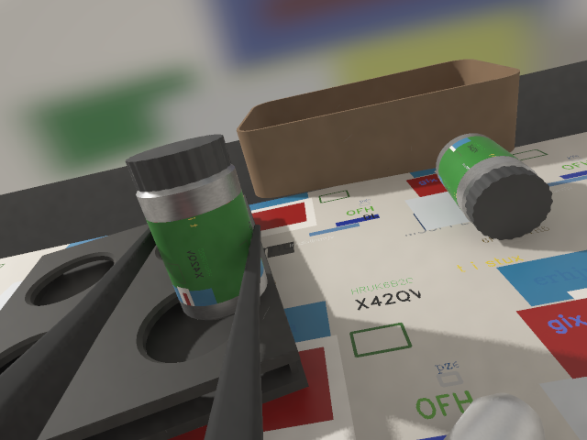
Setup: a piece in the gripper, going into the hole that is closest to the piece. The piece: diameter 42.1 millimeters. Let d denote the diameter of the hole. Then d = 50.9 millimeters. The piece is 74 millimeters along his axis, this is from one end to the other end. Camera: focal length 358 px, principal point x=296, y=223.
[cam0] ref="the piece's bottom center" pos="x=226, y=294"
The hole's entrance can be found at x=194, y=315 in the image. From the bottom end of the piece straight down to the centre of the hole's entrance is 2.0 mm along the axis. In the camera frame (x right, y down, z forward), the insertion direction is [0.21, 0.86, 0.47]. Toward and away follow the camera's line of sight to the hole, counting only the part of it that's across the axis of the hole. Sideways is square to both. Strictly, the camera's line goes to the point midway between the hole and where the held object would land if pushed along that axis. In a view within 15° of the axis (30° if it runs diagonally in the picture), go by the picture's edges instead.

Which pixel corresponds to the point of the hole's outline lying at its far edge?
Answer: x=185, y=288
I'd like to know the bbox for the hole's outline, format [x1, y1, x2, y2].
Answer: [140, 281, 246, 359]
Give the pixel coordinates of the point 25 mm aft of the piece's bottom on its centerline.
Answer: x=211, y=250
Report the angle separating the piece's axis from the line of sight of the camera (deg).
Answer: 60
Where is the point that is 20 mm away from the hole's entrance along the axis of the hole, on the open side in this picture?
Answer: x=179, y=282
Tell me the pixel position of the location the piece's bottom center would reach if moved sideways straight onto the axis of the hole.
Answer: x=193, y=312
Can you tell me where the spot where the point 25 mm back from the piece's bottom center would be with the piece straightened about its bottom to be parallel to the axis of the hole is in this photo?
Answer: x=209, y=252
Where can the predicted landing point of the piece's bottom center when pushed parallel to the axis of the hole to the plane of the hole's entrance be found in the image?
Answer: x=227, y=297
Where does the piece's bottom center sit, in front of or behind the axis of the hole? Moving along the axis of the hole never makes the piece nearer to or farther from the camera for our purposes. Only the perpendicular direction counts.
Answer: Behind
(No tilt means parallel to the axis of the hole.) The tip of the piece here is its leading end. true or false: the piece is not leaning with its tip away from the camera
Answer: true
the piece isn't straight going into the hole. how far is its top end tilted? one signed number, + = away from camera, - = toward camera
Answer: +5°
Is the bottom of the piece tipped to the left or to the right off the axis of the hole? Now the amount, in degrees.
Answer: 3° left
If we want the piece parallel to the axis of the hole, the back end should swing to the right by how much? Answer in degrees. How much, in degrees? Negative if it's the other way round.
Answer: -3
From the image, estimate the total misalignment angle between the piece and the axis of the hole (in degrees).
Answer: 6
